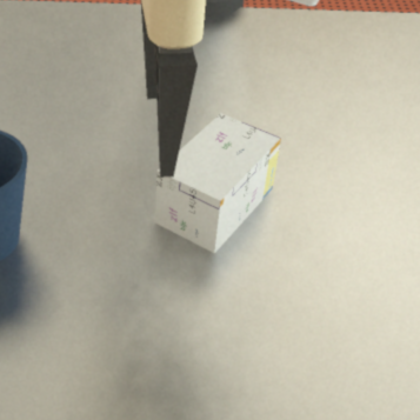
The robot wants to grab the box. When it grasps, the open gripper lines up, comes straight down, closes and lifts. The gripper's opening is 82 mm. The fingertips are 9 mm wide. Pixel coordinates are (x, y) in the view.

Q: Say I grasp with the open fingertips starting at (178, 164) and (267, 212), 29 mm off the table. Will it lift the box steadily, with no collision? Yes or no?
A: Yes
